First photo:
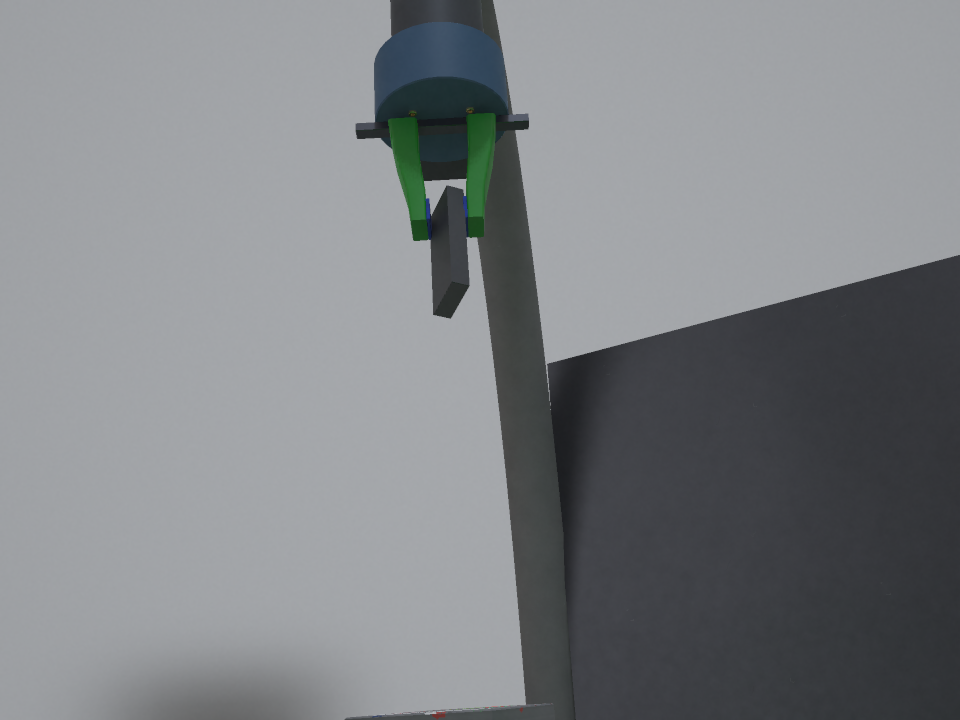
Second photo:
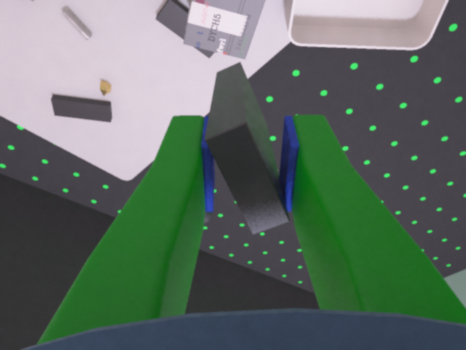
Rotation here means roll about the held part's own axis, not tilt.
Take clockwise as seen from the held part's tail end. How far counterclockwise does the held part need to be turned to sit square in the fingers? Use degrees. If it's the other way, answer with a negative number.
-23

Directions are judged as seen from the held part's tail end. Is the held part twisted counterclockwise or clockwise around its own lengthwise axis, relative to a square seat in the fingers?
counterclockwise

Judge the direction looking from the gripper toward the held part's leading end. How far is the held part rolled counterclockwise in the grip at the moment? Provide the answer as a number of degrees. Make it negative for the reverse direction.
23

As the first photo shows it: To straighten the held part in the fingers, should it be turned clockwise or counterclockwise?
counterclockwise
